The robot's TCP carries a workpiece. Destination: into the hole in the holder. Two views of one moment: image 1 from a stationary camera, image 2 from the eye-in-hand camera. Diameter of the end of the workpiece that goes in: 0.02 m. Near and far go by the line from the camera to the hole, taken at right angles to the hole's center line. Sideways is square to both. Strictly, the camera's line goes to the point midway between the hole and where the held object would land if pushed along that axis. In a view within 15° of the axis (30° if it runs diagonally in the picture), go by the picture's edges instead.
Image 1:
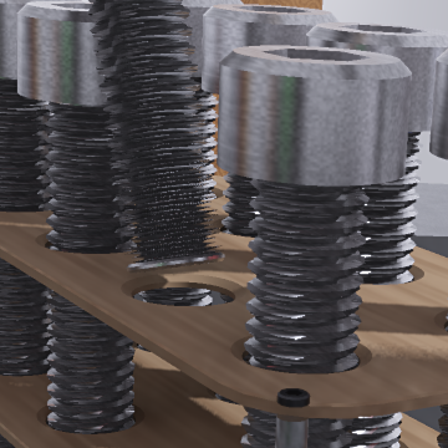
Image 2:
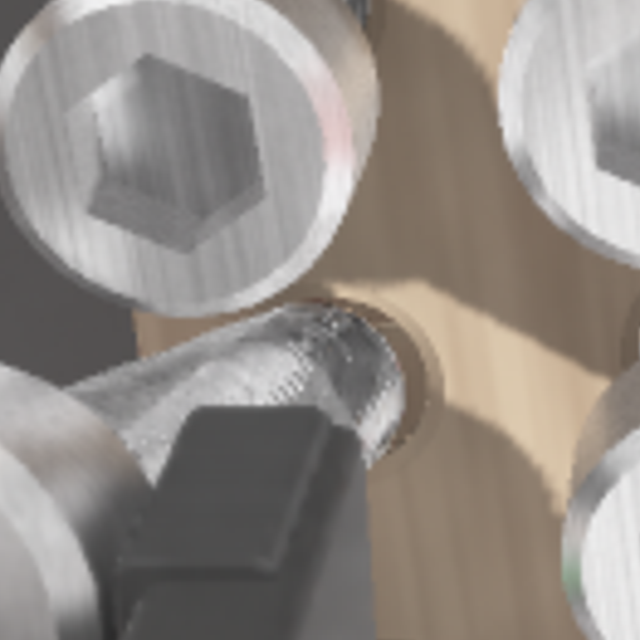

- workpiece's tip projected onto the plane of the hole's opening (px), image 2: (322, 376)
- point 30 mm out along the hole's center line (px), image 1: (187, 136)
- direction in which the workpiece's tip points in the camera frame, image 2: [0.06, -0.09, 0.99]
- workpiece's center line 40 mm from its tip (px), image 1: (146, 61)
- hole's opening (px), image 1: (183, 289)
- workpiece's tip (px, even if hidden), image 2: (316, 392)
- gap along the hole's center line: 4.2 mm
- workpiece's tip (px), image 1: (176, 267)
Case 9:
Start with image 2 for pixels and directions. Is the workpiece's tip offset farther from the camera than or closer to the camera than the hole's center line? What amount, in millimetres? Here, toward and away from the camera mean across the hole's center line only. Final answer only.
closer, 0.8 mm
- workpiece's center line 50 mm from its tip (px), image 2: (186, 462)
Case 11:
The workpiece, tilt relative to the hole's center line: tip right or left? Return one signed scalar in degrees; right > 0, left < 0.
10
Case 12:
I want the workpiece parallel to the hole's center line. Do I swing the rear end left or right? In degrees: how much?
right, 10 degrees
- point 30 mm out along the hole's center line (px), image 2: (288, 511)
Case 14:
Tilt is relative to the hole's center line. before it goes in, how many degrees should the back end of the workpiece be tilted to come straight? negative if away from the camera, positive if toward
-14°
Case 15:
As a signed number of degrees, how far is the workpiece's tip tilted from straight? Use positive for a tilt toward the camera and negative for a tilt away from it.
-14°
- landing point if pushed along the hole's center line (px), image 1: (176, 288)
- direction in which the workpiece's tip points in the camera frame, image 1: [0.14, 0.99, 0.08]
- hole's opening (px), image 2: (333, 387)
